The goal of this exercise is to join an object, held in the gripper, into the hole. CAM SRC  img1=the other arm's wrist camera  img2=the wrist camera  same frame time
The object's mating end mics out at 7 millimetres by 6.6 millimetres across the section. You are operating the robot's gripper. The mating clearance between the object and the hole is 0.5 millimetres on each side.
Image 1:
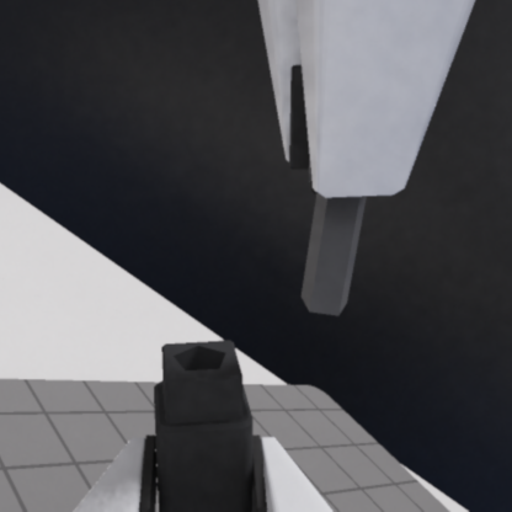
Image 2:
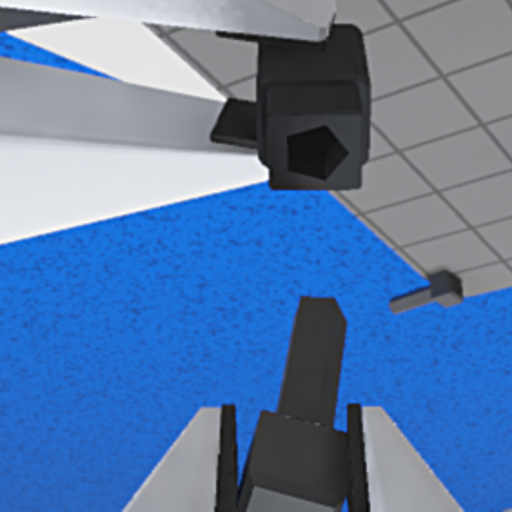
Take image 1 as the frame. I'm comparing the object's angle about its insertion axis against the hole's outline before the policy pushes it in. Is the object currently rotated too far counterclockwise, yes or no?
No.
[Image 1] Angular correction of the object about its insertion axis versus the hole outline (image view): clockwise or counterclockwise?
counterclockwise
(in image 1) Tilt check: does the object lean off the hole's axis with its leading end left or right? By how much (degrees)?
Left, 6 degrees
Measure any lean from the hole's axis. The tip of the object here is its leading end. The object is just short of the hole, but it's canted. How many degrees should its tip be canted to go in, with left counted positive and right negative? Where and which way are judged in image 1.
-6°
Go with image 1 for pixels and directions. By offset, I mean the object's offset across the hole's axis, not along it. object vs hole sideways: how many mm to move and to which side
19 mm, left
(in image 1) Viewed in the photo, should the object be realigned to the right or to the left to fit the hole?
Left
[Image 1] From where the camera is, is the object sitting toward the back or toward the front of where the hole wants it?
back
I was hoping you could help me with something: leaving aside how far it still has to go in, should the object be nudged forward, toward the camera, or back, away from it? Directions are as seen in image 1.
forward
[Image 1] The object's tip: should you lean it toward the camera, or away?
toward
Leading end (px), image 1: (324, 303)
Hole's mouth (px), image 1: (200, 358)
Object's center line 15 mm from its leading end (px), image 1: (339, 213)
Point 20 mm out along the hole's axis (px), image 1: (198, 233)
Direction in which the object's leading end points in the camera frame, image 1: [-0.07, 0.90, 0.42]
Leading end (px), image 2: (319, 314)
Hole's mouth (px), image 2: (315, 153)
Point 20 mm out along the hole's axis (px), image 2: (320, 248)
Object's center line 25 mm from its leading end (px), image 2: (292, 478)
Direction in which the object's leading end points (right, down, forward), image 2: [0.16, -0.52, 0.84]
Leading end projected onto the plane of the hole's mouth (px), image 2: (317, 275)
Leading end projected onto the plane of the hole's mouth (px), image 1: (322, 350)
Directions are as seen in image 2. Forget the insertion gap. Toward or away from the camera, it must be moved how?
Toward the camera
